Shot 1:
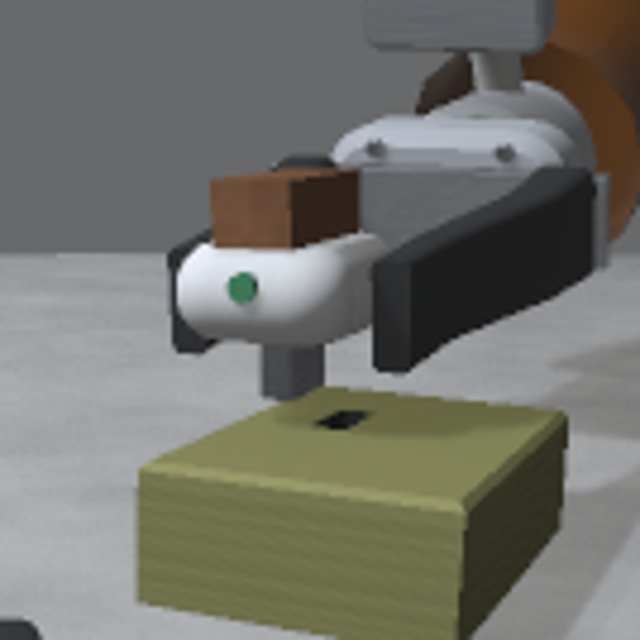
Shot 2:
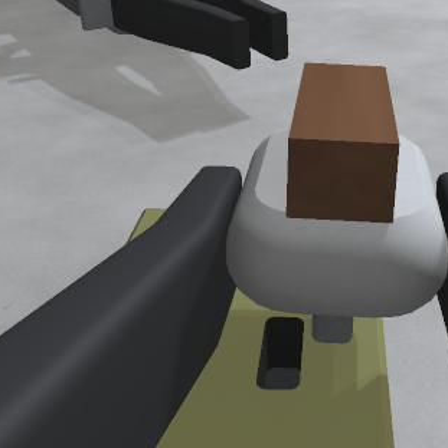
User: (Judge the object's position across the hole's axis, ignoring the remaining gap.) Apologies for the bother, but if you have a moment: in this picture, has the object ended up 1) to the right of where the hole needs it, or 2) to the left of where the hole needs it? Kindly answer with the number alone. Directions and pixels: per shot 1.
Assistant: 2
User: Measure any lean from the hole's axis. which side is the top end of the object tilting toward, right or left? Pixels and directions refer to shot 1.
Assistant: left
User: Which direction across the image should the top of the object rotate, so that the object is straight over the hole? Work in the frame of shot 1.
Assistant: Right
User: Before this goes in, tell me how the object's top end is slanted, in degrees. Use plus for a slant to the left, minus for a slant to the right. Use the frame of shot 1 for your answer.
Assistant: +2°
